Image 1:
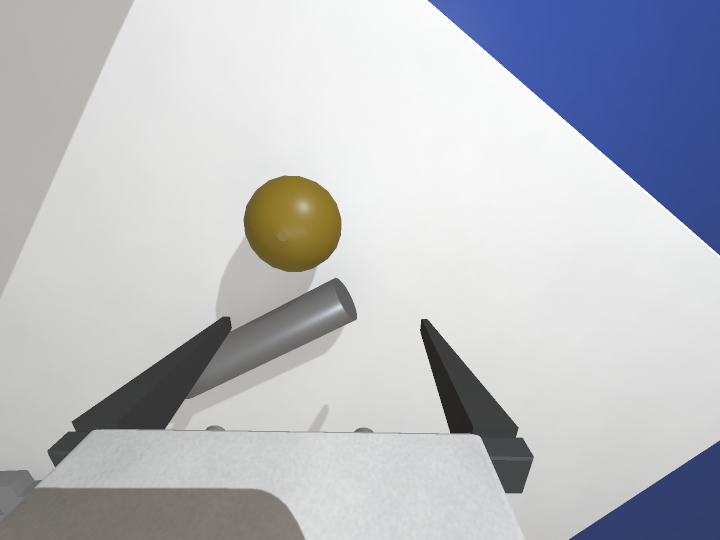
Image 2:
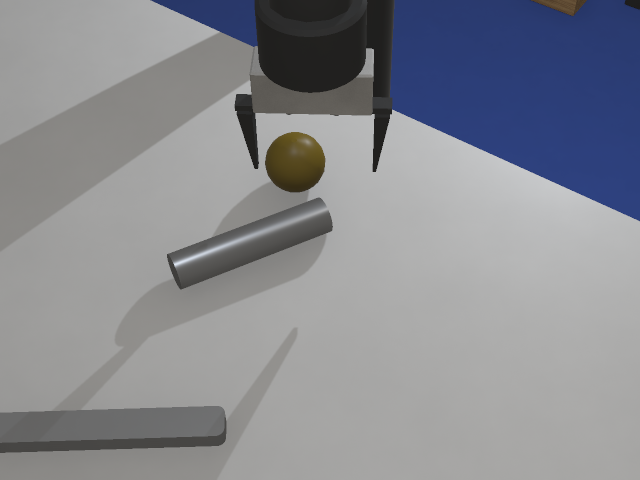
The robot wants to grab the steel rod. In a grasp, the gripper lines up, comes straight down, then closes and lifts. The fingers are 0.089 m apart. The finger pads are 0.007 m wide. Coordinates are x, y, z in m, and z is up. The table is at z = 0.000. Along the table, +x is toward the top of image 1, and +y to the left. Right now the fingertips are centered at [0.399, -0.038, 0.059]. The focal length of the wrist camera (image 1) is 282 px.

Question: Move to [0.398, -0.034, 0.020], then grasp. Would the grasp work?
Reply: No.
